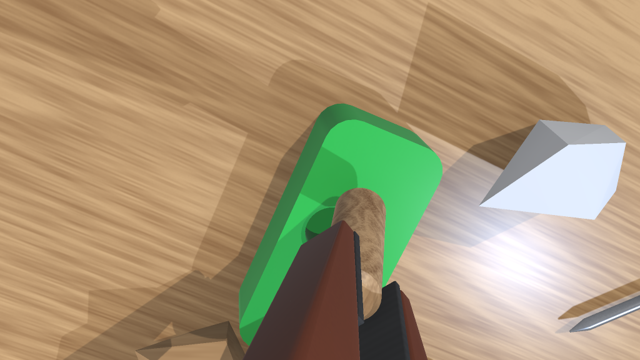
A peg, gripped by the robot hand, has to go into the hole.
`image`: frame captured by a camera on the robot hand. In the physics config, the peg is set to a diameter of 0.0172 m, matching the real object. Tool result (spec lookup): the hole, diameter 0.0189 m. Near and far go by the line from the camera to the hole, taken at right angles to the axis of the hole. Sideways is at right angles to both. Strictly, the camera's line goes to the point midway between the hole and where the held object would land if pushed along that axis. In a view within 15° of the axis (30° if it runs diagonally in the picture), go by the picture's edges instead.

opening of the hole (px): (331, 233)
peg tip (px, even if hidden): (360, 208)
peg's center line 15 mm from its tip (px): (357, 228)
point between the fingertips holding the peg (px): (355, 271)
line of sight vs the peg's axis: 26°
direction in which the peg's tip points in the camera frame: [0.12, -0.39, 0.91]
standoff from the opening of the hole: 7.7 mm
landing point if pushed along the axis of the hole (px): (356, 199)
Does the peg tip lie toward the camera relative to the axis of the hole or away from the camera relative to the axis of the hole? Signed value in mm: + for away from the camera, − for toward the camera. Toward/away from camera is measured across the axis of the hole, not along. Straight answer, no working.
-8.4
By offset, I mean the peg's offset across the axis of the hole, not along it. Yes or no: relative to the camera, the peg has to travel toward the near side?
No
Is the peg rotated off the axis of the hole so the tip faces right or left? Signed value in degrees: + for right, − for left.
15
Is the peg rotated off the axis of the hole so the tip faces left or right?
right
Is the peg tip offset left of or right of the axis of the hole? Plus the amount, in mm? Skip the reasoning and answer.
right, 12.7 mm
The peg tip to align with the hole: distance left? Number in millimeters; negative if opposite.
12.7
